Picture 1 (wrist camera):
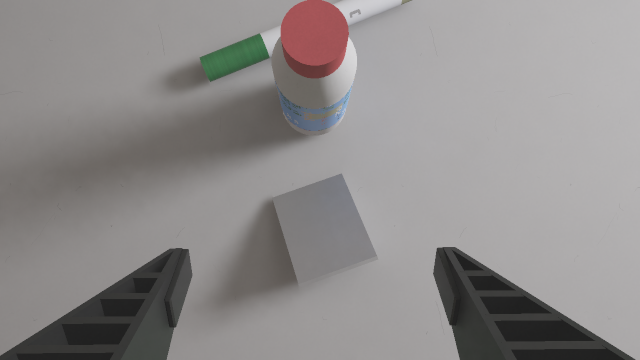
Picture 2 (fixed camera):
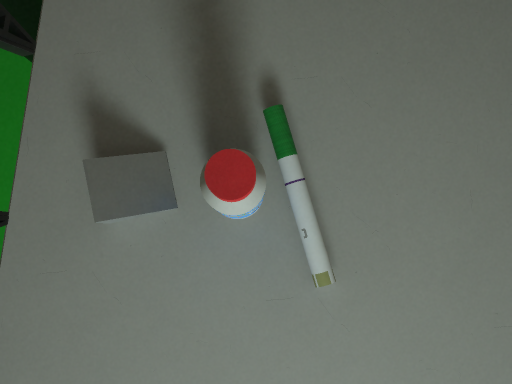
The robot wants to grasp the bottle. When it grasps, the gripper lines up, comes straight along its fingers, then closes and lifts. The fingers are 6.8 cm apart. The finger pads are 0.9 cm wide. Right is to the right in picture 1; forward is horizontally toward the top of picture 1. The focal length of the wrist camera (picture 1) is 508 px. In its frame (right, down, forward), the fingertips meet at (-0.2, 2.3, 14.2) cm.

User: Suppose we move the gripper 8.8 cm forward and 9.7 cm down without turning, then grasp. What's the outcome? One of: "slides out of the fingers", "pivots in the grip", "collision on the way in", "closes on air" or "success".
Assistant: success
